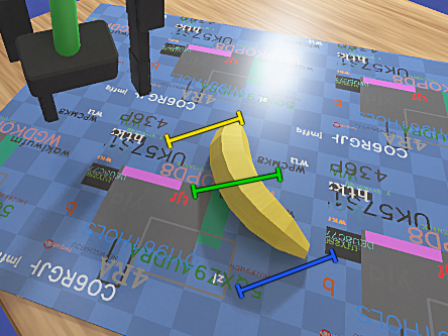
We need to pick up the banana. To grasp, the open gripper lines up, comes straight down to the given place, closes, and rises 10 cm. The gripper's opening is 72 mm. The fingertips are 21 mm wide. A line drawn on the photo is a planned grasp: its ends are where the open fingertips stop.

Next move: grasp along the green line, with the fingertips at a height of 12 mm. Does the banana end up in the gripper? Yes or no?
Yes
